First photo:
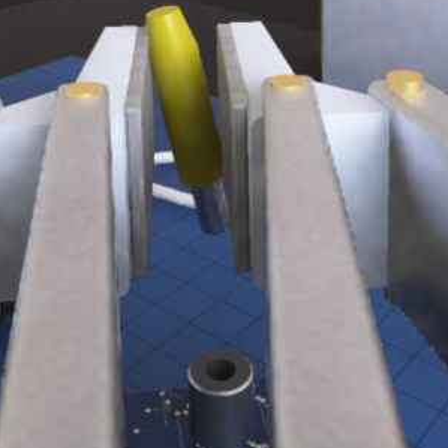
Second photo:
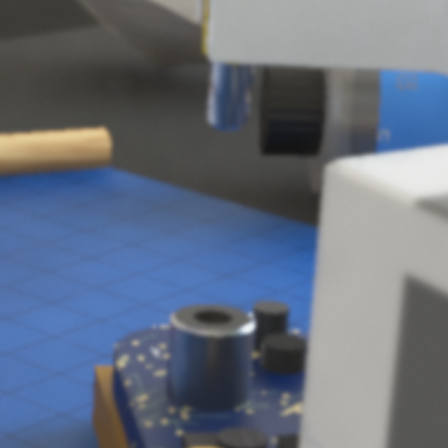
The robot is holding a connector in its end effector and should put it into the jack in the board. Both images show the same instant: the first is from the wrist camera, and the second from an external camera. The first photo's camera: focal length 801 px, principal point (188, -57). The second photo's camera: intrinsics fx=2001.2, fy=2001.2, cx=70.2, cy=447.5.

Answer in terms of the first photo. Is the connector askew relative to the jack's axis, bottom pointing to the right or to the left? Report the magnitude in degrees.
11° right

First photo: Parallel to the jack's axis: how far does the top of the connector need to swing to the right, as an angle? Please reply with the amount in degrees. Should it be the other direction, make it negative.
11

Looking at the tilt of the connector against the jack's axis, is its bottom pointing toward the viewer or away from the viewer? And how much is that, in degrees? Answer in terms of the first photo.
1° away
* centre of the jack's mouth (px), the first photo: (220, 369)
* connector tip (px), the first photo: (216, 229)
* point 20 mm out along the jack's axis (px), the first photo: (217, 271)
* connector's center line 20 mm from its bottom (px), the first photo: (191, 127)
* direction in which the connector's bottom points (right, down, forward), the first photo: [0.23, 0.95, 0.19]
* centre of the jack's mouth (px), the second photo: (213, 317)
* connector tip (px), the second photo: (226, 124)
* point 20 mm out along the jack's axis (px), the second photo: (222, 182)
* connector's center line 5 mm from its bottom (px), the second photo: (230, 91)
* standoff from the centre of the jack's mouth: 28.3 mm
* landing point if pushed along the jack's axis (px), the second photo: (213, 317)
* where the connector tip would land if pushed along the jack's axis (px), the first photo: (220, 369)
